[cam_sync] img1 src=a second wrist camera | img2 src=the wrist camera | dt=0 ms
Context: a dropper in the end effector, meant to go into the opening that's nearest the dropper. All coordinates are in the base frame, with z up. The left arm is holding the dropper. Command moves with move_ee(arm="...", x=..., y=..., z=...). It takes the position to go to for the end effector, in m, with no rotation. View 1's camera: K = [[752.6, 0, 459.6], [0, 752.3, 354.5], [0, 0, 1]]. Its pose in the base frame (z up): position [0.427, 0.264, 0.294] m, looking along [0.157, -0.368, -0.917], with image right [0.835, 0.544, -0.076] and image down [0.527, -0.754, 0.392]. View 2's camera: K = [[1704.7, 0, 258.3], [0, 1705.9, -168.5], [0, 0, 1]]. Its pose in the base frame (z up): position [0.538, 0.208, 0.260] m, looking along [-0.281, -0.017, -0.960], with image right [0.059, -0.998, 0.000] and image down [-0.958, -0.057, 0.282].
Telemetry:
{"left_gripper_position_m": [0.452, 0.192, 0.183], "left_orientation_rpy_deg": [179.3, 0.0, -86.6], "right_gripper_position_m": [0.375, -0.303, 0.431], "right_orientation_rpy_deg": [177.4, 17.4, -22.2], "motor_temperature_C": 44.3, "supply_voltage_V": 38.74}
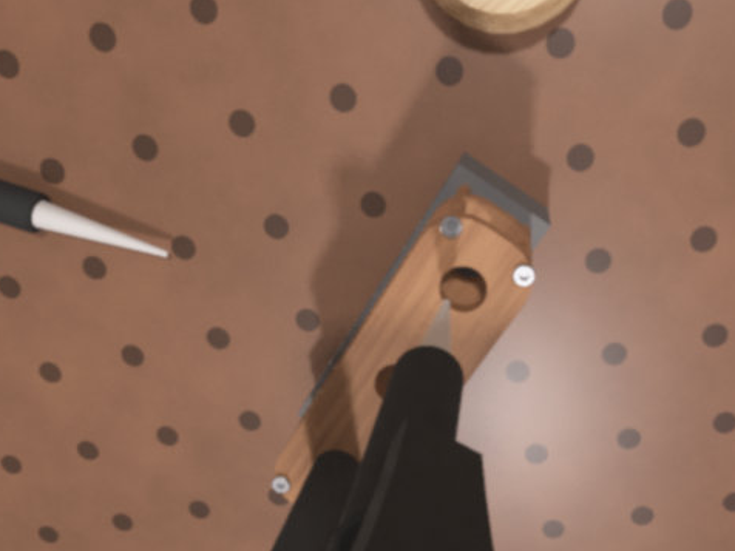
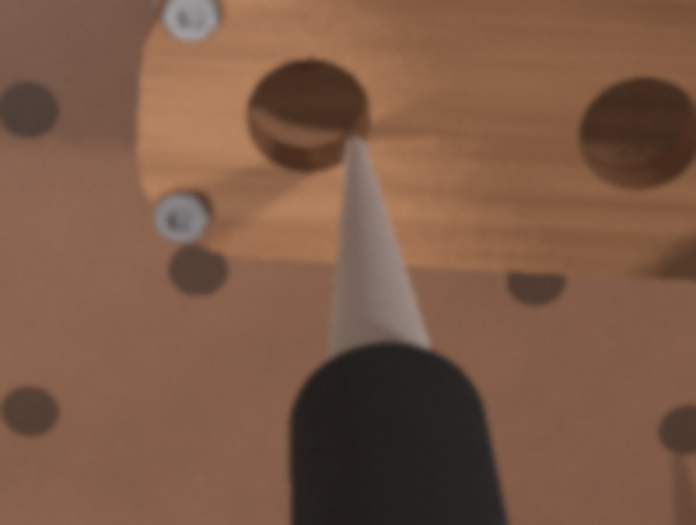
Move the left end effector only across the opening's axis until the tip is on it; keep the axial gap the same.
move_ee(arm="left", x=0.454, y=0.197, z=0.183)
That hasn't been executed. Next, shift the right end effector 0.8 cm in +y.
move_ee(arm="right", x=0.375, y=-0.295, z=0.431)
